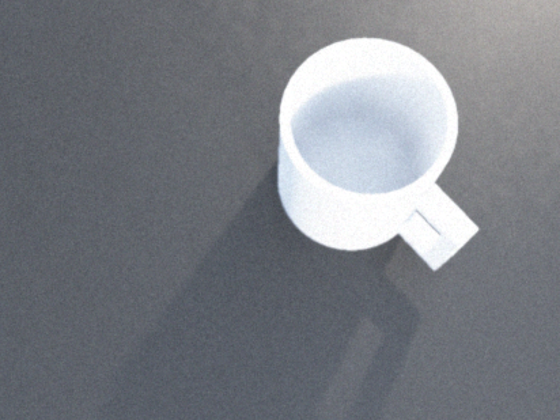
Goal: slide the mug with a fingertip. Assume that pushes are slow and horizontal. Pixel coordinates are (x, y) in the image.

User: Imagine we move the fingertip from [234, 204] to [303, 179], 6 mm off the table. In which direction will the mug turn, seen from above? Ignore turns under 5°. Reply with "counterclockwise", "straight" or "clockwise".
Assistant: clockwise
